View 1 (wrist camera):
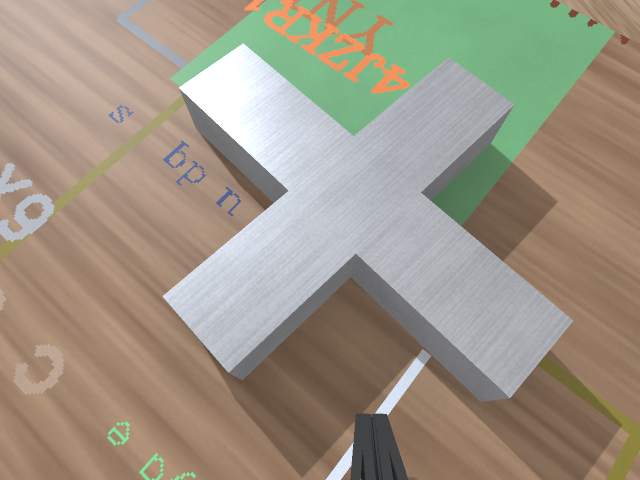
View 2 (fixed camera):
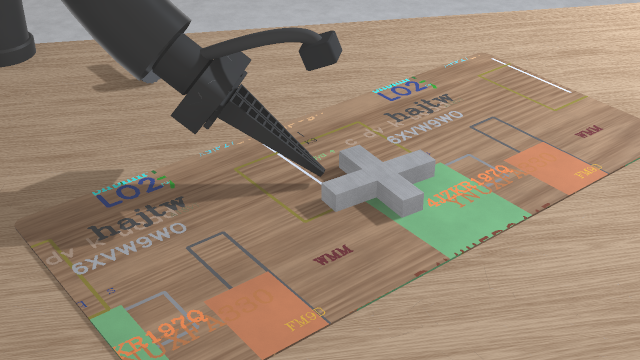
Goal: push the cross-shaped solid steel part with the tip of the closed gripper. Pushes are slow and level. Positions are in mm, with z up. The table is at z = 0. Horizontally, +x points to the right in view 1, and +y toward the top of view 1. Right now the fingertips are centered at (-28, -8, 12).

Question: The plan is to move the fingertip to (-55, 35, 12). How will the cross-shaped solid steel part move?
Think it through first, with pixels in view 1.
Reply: The push goes from (370, 422) to (269, 258).
In view 1, it goes mostly up.
The center of mass is at (352, 207).
The push's line passes left of the center of mass.
Pushing up, left of the center of mass, turns it clockwise.
Answer: It slides, and turns clockwise by about 20° (seen from above).
